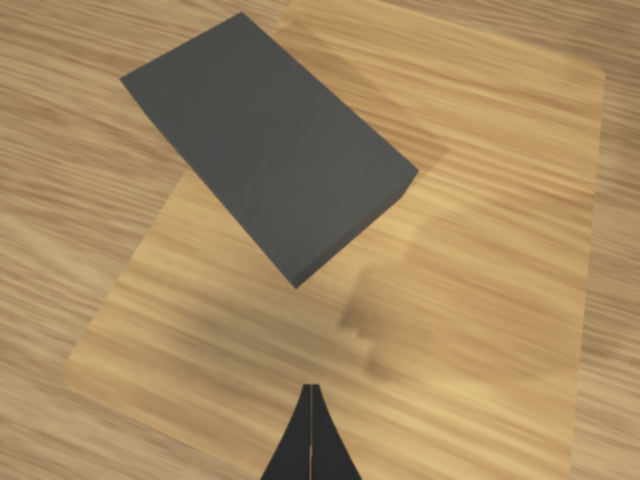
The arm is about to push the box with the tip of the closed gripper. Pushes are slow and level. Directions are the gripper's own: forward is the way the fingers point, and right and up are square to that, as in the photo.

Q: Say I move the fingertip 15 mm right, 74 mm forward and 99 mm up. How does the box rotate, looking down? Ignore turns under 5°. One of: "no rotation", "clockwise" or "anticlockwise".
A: anticlockwise

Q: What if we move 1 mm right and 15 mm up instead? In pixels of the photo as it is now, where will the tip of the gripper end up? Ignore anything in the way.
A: (313, 362)

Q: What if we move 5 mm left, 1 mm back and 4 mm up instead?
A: (299, 385)
